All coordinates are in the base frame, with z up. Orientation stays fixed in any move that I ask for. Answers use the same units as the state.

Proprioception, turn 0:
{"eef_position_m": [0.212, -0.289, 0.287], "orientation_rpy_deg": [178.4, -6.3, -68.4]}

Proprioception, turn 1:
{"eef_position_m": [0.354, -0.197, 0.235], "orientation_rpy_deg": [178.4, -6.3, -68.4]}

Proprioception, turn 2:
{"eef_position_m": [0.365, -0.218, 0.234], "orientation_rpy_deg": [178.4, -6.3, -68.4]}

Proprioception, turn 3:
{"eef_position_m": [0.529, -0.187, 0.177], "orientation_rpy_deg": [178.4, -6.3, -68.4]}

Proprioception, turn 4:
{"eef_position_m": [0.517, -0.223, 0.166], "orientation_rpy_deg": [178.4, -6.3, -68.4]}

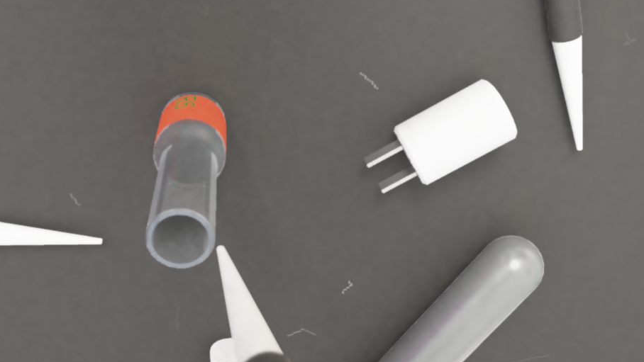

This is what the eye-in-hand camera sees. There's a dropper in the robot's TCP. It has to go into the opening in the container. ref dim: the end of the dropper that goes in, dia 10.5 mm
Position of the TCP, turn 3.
[0.529, -0.187, 0.177]

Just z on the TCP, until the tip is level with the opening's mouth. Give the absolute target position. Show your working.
Now at [0.517, -0.223, 0.166]
Move by [0.000, 0.000, -0.001]
x: 0.517 + 0.000 = 0.517
y: -0.223 + 0.000 = -0.223
z: 0.166 - 0.001 = 0.165
So: [0.517, -0.223, 0.165]
